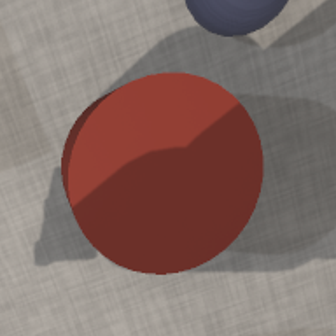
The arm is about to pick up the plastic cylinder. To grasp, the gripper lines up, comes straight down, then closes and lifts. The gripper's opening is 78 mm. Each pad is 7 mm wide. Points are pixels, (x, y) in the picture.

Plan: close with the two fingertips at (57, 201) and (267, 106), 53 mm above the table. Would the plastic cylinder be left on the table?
No.
